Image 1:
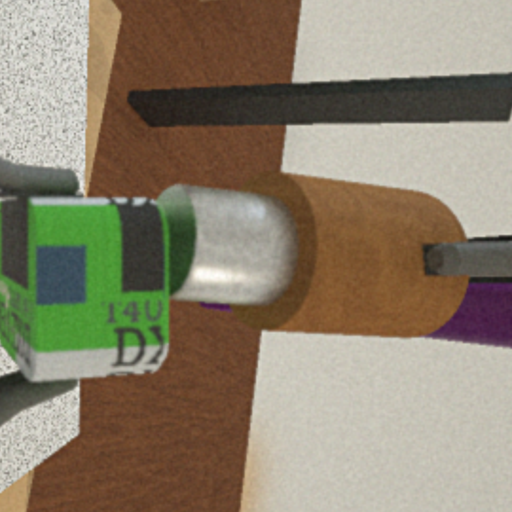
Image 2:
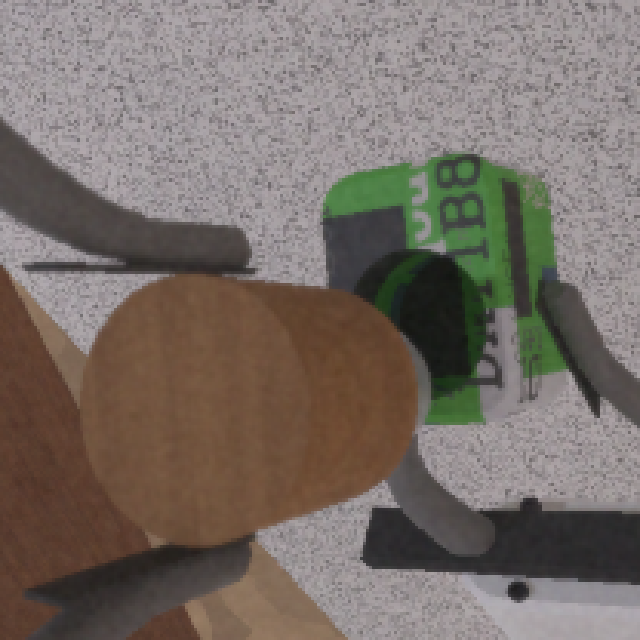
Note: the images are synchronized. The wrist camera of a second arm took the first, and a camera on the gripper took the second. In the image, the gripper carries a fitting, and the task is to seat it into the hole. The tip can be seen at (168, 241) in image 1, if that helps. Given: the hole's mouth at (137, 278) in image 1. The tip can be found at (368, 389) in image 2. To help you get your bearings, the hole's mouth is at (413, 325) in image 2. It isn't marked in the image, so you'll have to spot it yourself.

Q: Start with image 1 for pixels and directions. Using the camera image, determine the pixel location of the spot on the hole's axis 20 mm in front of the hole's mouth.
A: (227, 275)
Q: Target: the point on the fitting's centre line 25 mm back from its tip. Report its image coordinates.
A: (283, 252)
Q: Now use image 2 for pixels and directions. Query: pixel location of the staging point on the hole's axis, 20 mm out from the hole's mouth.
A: (352, 329)
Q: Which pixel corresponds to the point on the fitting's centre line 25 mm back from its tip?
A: (300, 396)
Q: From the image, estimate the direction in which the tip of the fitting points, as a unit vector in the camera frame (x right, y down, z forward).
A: [0.51, 0.04, 0.86]
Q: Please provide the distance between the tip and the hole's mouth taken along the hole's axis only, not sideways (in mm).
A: 2.2
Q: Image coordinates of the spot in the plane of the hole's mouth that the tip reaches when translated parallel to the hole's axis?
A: (375, 387)
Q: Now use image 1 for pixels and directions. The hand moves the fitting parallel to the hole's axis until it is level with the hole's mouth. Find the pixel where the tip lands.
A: (157, 241)
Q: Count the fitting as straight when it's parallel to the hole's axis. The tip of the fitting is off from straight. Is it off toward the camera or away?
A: toward
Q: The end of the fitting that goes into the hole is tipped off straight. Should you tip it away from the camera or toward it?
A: away
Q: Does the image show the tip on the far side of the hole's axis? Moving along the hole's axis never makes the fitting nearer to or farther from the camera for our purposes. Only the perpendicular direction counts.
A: No
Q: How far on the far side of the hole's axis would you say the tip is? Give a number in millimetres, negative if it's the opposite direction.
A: -10.2
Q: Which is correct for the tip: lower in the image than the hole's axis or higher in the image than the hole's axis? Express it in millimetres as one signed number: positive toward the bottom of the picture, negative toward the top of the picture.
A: -6.9
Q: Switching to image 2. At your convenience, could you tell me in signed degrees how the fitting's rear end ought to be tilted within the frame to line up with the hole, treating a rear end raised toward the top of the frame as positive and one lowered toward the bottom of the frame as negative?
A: -1.7°
